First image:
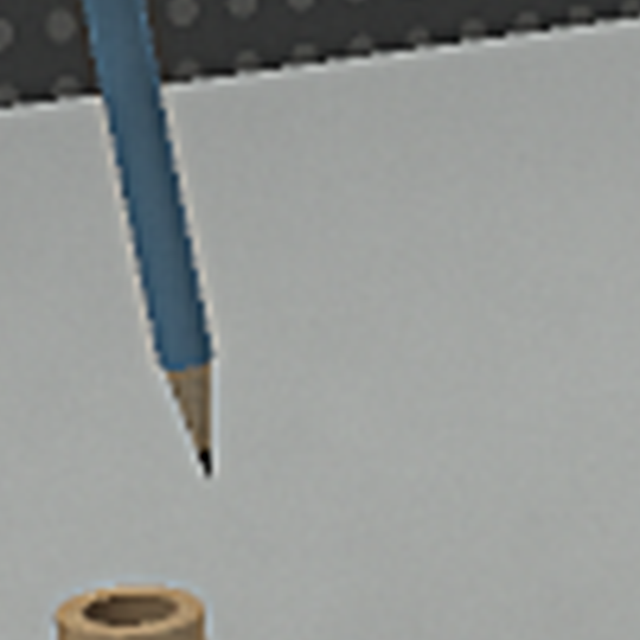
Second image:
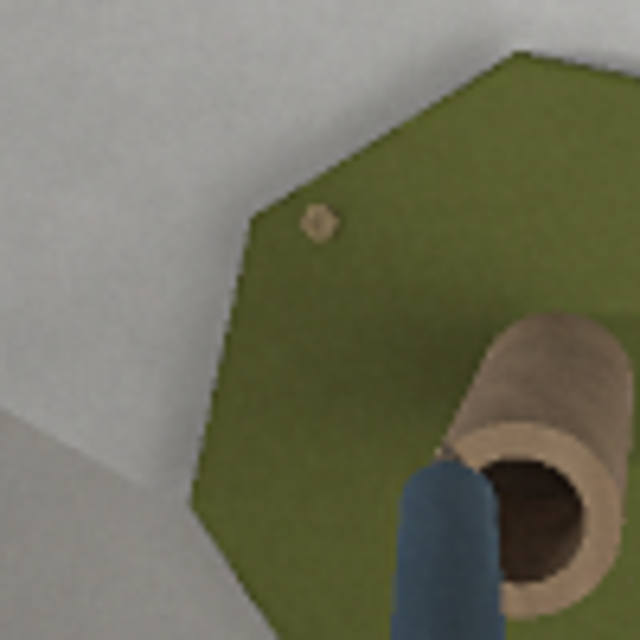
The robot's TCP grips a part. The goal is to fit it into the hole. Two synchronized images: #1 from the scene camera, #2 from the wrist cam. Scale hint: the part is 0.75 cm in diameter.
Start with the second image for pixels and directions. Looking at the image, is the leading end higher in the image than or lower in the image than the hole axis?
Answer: higher

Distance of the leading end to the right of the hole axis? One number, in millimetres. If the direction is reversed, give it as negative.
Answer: -4.7

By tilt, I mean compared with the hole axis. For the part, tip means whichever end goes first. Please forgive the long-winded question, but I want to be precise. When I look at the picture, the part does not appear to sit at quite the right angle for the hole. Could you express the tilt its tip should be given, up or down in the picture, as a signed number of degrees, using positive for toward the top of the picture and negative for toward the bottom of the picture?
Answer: -4°

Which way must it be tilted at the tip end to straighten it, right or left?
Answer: right

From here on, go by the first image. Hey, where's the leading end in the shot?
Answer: (209, 475)

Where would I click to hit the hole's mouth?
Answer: (129, 610)

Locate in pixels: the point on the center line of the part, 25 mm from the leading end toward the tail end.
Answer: (173, 300)

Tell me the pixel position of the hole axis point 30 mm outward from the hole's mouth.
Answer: (111, 400)

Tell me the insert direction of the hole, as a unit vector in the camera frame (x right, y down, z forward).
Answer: [-0.02, 0.90, 0.44]

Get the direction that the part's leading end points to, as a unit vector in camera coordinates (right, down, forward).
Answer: [0.08, 0.86, 0.50]

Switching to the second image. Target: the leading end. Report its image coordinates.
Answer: (447, 447)

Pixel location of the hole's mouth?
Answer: (518, 521)

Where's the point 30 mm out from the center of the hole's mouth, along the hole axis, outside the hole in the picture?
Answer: (492, 610)

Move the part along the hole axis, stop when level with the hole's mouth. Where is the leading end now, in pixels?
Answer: (469, 403)

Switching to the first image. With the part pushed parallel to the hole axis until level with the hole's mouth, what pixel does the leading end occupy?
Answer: (220, 615)
